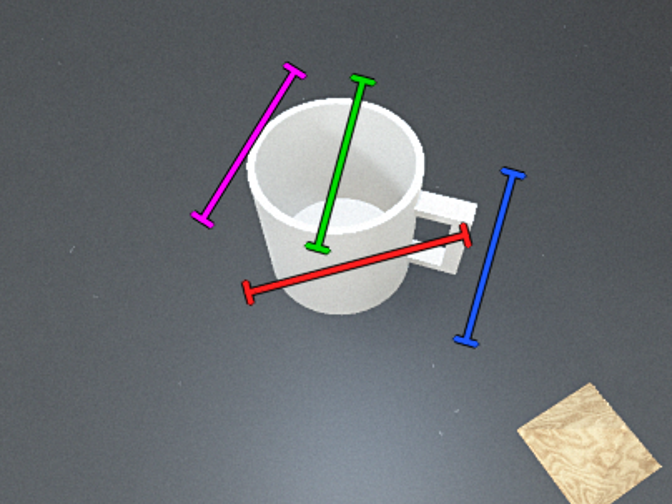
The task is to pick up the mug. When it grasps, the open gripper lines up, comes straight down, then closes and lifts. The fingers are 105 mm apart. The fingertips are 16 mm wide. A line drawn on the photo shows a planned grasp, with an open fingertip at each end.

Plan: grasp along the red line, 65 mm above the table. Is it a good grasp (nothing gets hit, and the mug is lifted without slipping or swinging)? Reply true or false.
false
